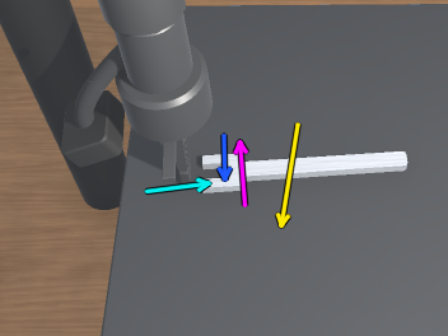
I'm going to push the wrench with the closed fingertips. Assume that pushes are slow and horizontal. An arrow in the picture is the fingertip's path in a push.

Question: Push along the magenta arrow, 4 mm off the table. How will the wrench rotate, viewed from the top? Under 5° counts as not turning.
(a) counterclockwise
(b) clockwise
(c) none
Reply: b
